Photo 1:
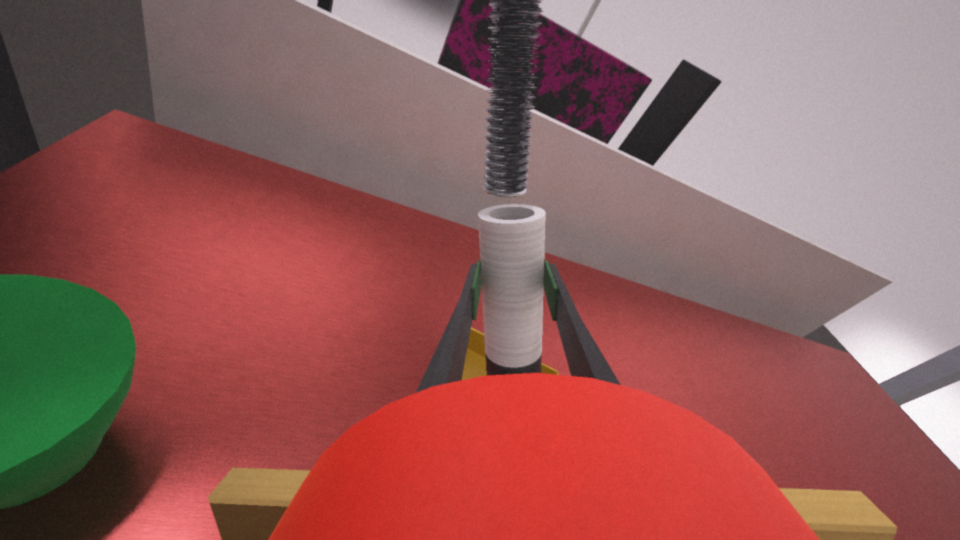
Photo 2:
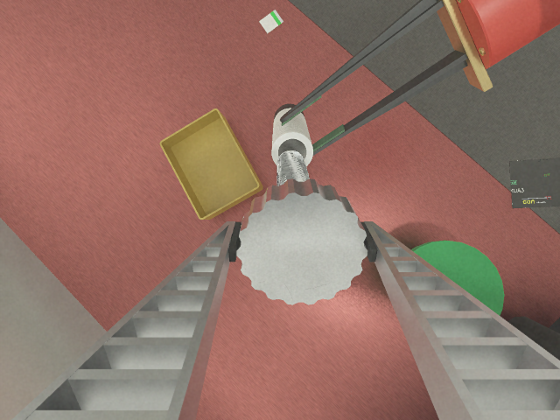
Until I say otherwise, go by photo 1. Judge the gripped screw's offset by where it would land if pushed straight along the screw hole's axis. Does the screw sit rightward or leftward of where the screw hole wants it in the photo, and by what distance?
Leftward, 2.8 mm

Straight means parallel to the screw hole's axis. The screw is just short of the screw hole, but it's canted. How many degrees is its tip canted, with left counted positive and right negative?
+5°

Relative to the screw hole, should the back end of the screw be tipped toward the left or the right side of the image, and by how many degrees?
Toward the left side, 5 degrees

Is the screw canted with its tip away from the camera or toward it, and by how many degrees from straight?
Tip away from the camera, 4°

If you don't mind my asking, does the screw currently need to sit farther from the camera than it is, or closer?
closer

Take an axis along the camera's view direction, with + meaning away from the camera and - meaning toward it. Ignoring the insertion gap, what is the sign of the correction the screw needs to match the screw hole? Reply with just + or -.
-
